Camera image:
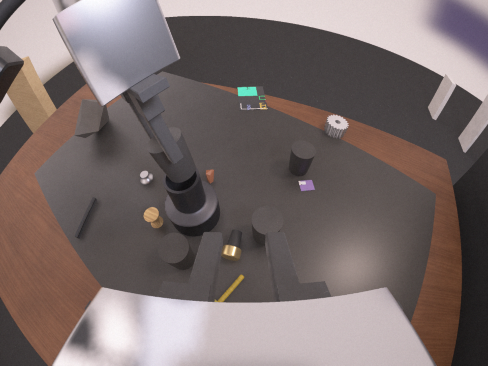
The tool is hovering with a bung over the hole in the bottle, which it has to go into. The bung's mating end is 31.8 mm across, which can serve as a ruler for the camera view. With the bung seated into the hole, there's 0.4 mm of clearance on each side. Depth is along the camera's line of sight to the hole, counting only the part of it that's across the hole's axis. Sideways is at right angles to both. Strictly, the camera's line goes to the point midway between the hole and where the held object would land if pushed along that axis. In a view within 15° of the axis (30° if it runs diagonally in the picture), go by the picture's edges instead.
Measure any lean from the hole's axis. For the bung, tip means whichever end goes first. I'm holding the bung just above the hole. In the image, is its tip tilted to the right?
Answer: Yes

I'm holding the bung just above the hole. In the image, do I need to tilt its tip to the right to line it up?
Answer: No

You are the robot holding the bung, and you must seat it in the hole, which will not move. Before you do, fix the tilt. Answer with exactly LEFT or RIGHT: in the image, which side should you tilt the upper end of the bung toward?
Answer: RIGHT

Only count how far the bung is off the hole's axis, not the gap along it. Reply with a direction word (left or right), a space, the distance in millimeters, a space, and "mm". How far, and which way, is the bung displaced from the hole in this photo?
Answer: right 3.6 mm

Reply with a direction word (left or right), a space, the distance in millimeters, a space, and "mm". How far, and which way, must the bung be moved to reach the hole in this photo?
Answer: left 3.6 mm

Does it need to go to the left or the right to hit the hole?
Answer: left

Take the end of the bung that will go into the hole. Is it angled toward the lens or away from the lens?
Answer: Toward the lens

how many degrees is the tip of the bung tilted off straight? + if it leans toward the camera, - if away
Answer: +10°

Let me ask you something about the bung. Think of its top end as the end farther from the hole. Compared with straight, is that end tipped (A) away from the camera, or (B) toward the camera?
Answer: A
